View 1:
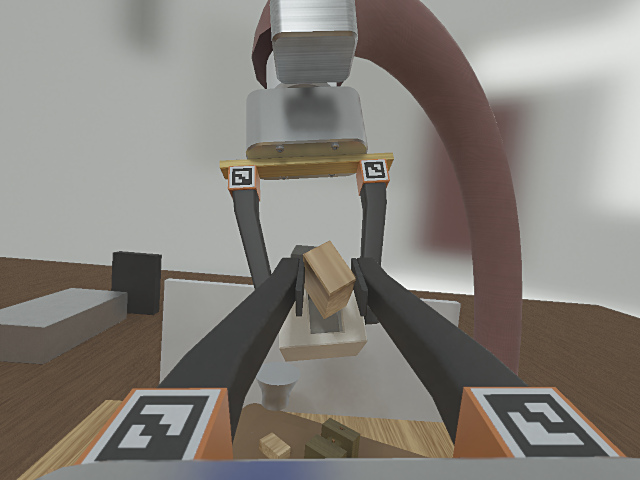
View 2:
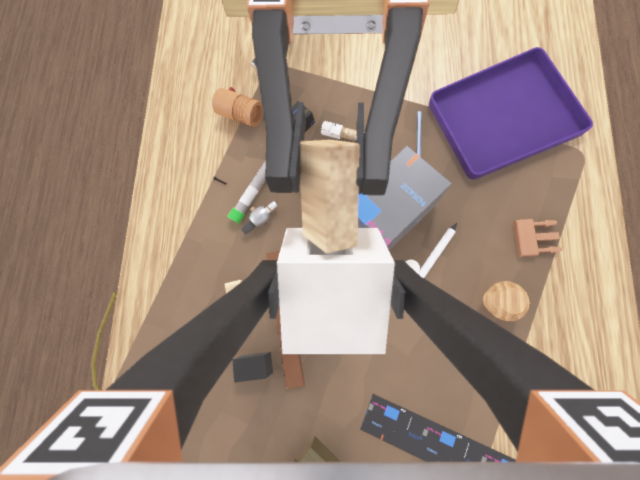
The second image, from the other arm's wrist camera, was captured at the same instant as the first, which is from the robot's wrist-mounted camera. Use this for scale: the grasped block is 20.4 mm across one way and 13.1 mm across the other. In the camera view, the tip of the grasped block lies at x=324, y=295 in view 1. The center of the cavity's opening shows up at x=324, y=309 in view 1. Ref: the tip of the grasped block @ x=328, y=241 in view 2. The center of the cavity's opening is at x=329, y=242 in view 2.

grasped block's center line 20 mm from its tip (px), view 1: x=327, y=281
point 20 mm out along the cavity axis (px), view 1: x=326, y=295
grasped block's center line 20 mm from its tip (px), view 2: x=328, y=191
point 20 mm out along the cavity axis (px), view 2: x=329, y=194
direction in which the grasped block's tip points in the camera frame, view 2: [0.03, 0.93, 0.37]
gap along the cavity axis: 0.27 cm
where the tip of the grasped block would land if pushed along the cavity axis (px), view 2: x=328, y=248
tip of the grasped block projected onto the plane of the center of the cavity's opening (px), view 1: x=324, y=297

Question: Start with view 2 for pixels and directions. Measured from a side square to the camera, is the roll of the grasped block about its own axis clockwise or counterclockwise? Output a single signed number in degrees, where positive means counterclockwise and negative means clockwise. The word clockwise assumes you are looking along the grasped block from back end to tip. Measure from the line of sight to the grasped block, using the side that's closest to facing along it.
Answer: 27.9

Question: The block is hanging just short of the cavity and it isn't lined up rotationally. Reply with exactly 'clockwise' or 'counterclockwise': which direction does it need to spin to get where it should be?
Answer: clockwise

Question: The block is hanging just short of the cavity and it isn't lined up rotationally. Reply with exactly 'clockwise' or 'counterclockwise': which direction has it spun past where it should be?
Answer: counterclockwise

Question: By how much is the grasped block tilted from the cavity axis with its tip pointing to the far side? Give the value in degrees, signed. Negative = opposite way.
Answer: -0.8

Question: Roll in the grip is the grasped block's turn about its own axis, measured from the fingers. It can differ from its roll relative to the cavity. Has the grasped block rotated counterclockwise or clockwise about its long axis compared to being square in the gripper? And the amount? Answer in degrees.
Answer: 31.3° counterclockwise

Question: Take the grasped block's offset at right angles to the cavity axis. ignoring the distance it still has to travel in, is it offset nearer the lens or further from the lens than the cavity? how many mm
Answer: nearer the lens, 6.0 mm

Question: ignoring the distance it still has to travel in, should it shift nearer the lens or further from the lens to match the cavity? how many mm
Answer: further from the lens, 6.0 mm

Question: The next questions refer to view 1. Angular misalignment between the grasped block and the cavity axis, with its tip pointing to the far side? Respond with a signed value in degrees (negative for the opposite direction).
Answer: 0.5

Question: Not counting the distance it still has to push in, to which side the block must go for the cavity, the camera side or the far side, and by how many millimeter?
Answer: To the camera side, 5.9 mm.
